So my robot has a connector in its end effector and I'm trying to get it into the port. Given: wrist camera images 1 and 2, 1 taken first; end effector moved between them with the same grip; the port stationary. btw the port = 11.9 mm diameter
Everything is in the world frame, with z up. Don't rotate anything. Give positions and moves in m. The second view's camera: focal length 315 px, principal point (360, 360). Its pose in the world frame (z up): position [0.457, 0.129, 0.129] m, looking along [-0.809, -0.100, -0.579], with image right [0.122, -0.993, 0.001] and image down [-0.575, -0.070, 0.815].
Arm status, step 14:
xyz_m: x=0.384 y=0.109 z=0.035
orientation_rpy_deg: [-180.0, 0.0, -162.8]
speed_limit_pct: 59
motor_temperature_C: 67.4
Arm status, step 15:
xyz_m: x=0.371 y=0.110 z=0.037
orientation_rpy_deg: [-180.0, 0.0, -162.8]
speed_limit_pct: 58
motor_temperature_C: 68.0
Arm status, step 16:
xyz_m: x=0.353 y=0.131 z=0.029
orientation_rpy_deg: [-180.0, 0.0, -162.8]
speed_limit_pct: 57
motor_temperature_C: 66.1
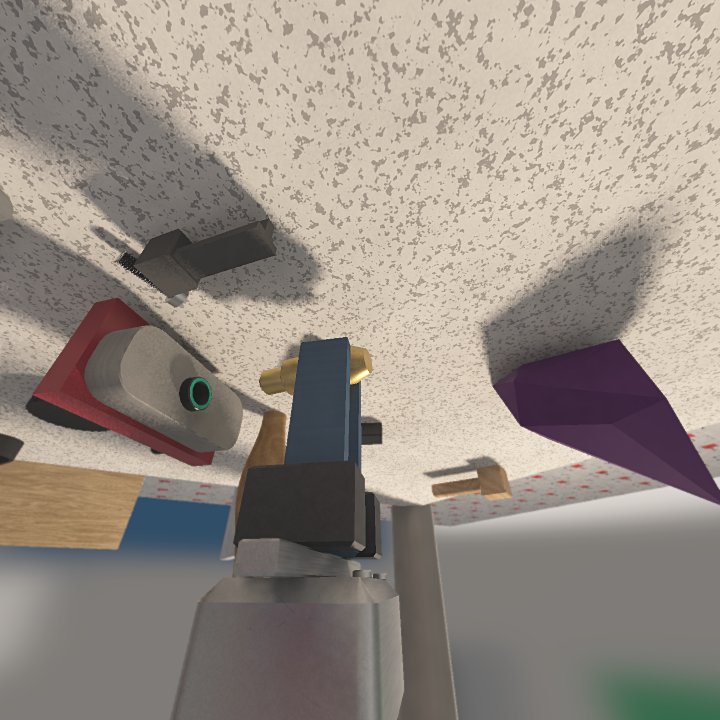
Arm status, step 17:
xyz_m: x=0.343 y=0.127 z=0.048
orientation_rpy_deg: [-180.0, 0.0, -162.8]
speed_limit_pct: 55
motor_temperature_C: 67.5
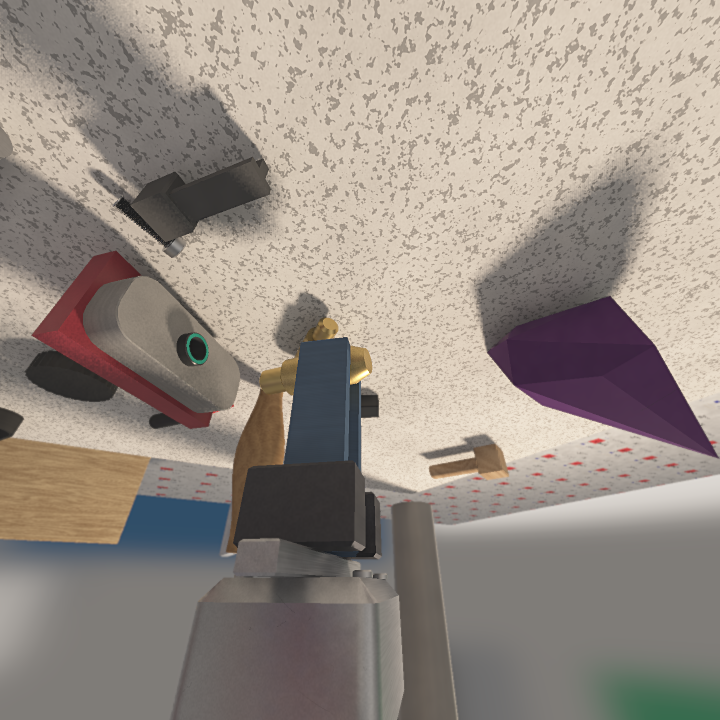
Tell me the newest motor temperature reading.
67.5 C

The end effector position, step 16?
x=0.353 y=0.131 z=0.029
